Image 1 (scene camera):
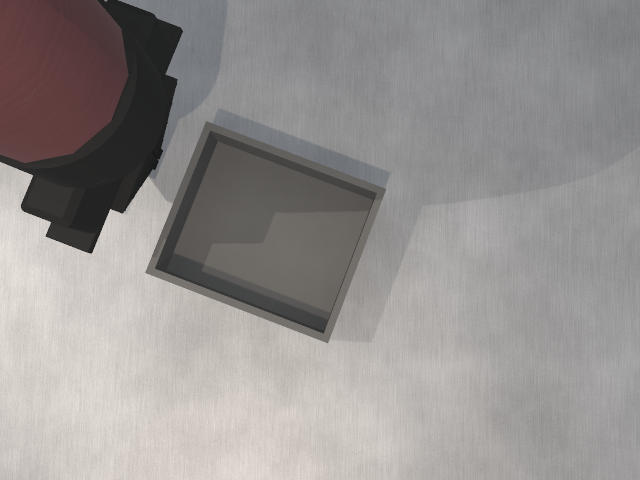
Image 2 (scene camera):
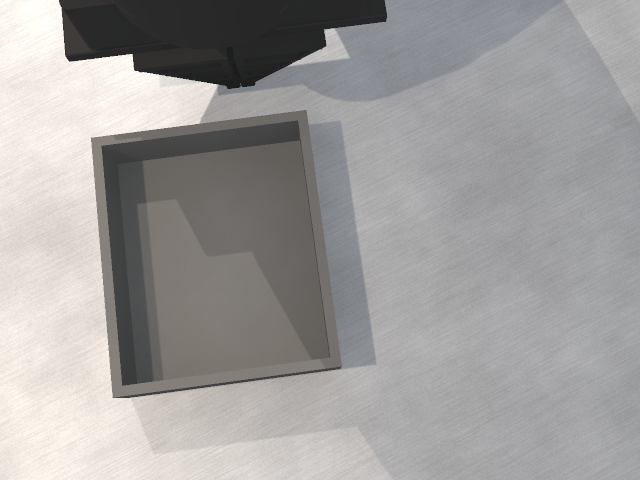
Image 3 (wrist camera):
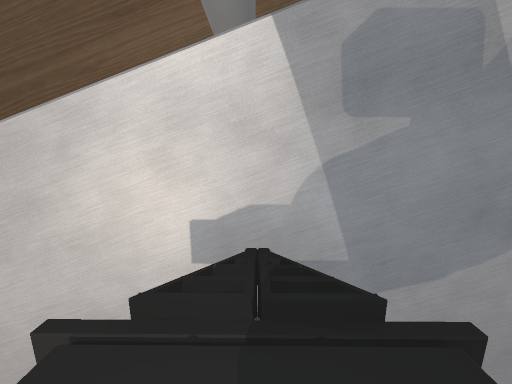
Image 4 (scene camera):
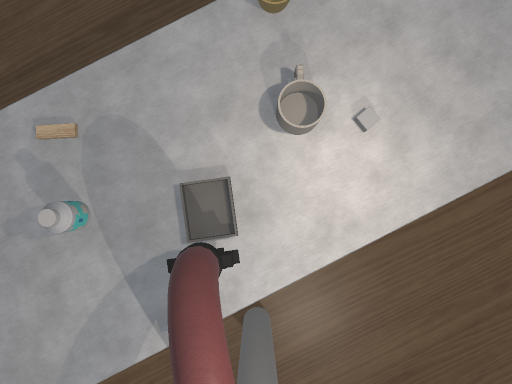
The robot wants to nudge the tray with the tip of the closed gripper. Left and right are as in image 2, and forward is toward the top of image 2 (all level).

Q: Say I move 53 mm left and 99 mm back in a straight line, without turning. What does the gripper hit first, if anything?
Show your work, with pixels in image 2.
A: Path of the gripper's tip: (238, 68) to (110, 288)
Height above the table: 4 mm to 4 mm
After 25 mm, a finger hits the tray at (238, 119).
Answer: The tray
